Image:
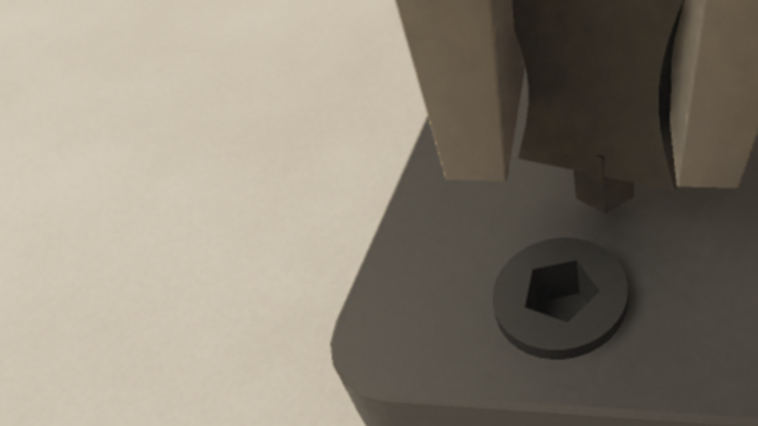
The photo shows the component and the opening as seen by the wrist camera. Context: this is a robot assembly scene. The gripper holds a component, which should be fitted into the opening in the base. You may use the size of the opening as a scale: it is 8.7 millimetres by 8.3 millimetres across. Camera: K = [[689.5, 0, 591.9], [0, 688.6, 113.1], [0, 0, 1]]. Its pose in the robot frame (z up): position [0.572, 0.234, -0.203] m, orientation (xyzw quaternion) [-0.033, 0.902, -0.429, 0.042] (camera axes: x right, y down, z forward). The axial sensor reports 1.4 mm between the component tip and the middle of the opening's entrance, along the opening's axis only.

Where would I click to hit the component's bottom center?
(605, 192)
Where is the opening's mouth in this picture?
(560, 289)
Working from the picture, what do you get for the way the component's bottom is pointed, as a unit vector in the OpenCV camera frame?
[0.05, 0.78, 0.62]
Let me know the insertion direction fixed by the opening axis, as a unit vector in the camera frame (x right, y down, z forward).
[0.05, 0.78, 0.63]
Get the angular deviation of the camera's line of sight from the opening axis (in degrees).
37 degrees
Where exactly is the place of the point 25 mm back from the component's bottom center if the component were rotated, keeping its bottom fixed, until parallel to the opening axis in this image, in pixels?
(596, 27)
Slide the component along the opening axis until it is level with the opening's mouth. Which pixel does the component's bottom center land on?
(605, 200)
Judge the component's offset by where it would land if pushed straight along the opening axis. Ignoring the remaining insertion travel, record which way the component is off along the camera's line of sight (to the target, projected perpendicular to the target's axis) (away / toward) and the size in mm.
Away, 13.5 mm
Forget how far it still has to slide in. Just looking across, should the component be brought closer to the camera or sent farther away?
closer
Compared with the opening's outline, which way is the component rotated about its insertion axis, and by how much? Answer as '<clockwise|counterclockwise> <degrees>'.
clockwise 14
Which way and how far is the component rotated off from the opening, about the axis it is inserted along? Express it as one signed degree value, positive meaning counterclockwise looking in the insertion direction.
-14°
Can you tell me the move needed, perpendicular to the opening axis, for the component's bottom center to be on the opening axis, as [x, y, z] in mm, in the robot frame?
[4.1, 14.4, 0.0]
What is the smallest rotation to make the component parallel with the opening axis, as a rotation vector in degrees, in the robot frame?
[0, 0, 0]
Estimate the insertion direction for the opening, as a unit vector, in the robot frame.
[0.00, 0.00, -1.00]
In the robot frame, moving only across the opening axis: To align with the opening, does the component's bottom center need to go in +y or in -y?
+y
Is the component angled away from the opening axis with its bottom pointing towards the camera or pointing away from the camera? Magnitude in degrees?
0 degrees
